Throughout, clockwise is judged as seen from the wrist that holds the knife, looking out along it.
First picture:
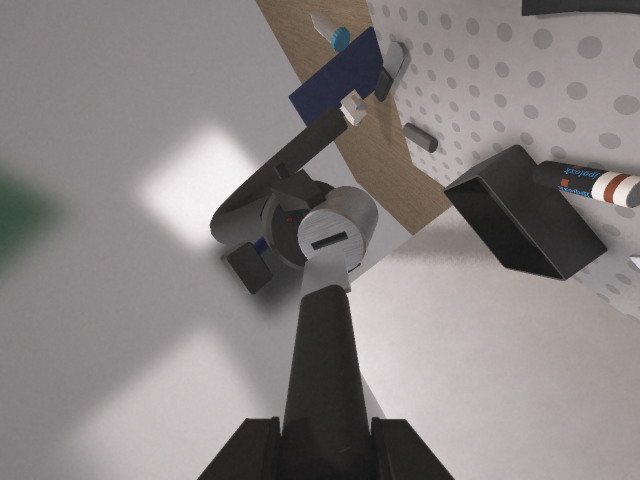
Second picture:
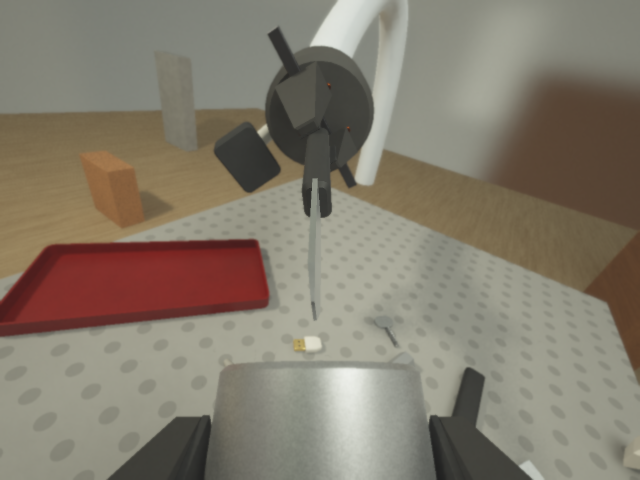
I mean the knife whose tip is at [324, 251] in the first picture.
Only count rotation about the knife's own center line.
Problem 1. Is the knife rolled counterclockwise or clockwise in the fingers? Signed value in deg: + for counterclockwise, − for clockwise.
+24
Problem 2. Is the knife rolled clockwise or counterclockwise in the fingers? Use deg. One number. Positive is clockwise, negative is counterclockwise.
-24
